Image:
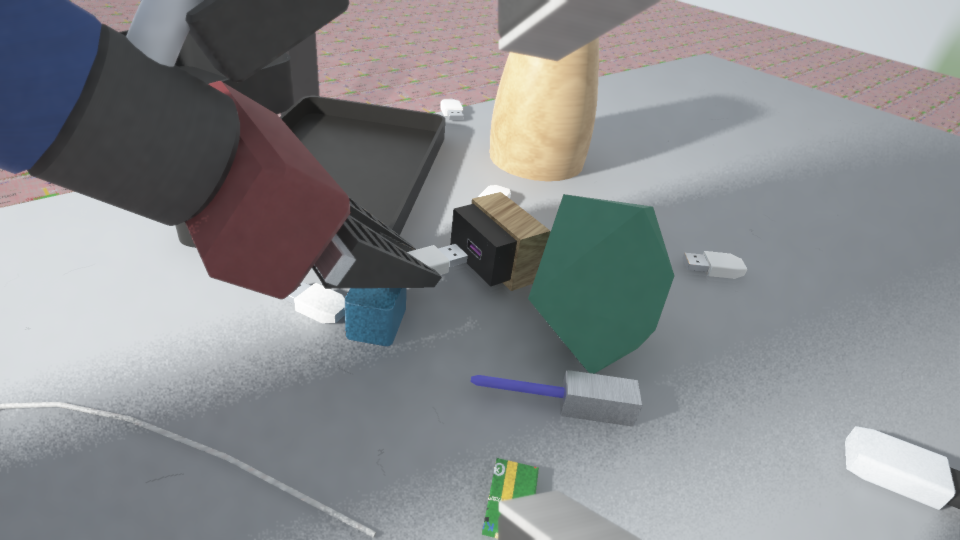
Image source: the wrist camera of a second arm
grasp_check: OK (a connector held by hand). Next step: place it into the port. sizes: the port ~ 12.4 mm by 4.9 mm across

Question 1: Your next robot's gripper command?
It's lined up and straight, so push it straight in.
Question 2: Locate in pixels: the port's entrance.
[474, 249]
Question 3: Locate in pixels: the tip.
[461, 252]
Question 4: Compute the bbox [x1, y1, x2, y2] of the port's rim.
[467, 239, 481, 259]
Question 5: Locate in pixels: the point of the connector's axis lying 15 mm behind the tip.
[436, 260]
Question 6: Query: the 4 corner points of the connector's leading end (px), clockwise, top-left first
[455, 243], [468, 255], [467, 262], [455, 250]
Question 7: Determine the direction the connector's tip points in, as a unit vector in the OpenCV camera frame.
[0.84, -0.26, 0.48]
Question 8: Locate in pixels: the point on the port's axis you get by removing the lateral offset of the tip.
[461, 252]
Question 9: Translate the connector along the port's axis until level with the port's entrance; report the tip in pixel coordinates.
[473, 249]
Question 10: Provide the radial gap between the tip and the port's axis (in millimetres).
0
